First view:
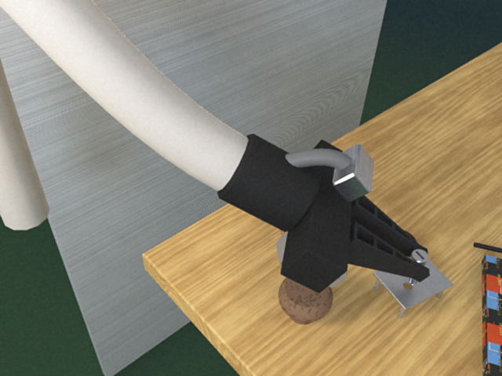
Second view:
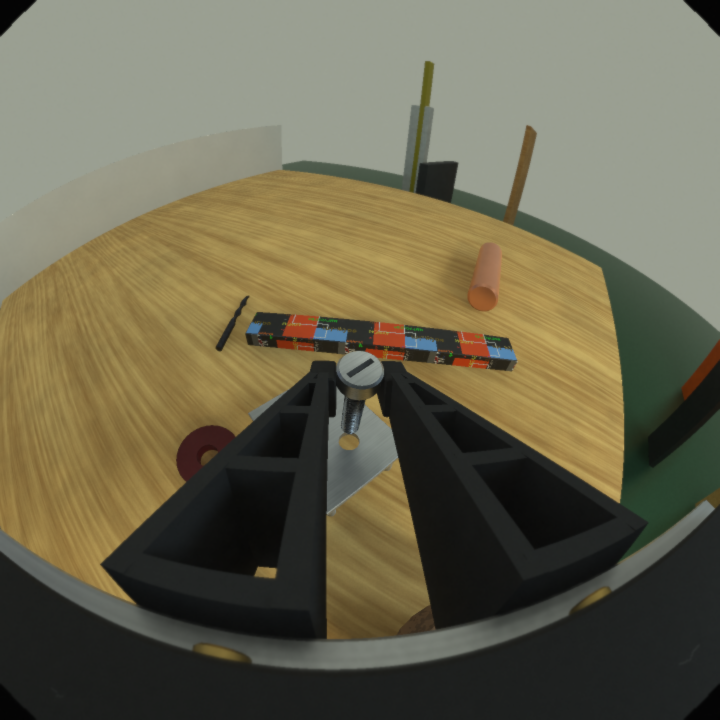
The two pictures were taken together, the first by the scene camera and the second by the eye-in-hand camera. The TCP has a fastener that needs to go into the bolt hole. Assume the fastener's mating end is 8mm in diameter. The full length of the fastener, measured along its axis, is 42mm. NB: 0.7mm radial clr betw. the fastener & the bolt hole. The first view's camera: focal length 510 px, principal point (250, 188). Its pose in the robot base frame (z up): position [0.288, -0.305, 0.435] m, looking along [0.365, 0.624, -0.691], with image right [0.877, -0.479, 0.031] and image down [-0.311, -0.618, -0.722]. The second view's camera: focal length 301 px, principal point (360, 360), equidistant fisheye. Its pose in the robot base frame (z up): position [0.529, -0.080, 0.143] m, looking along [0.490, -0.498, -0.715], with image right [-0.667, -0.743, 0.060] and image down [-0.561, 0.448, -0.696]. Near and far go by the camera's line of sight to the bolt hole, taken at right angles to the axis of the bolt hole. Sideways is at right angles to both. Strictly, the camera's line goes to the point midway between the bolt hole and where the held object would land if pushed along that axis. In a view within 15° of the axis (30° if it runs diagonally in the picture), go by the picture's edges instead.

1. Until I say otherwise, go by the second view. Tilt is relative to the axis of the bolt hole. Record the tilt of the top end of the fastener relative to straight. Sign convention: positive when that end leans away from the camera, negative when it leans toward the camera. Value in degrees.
-6°
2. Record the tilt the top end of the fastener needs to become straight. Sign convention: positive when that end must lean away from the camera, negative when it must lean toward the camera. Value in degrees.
6°
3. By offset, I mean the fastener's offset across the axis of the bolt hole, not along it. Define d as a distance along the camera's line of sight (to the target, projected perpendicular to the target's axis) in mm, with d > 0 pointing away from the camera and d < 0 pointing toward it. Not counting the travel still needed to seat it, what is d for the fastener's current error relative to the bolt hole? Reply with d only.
2.9
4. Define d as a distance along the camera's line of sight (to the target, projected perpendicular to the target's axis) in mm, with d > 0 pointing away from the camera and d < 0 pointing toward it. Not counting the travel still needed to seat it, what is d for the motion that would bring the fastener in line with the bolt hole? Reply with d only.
-2.9
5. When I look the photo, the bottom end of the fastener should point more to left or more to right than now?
right
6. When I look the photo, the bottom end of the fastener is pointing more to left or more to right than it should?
left
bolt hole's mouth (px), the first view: (407, 285)
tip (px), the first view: (412, 281)
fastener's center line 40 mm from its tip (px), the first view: (419, 256)
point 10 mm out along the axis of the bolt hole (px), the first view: (410, 279)
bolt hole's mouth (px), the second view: (349, 440)
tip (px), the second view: (349, 426)
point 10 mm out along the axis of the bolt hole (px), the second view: (349, 429)
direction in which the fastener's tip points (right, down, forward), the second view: [-0.11, 0.62, 0.78]
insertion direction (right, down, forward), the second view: [-0.06, 0.70, 0.72]
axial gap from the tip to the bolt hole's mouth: 7.8 mm
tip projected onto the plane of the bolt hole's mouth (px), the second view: (349, 435)
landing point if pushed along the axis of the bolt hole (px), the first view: (410, 286)
